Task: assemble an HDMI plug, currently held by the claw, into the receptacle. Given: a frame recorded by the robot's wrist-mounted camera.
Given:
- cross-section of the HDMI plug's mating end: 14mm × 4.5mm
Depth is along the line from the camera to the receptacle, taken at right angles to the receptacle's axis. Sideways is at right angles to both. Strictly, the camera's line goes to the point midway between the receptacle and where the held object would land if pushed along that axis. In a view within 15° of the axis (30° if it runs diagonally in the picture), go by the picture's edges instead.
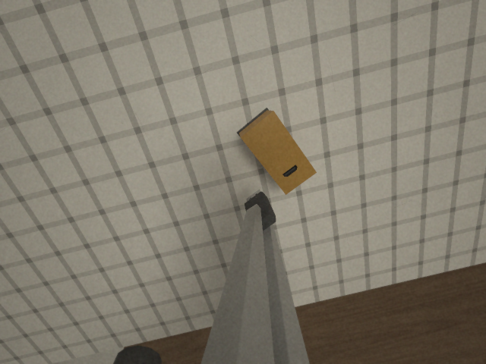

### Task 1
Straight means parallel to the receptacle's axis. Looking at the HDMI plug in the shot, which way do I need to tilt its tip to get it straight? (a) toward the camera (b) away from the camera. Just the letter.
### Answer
b
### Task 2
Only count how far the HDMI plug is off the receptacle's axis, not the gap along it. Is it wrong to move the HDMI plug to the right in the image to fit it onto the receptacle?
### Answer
No
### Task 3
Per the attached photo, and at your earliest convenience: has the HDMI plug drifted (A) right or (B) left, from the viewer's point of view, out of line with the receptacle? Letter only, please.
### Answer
B
